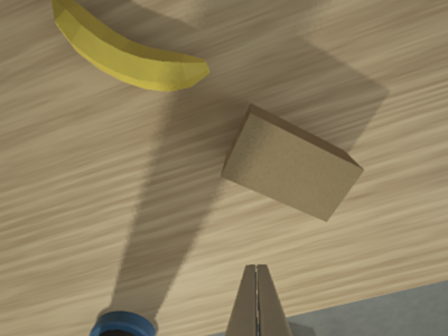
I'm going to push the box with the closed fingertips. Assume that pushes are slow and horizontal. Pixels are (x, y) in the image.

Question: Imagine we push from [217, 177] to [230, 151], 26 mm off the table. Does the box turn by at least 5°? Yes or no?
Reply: Yes
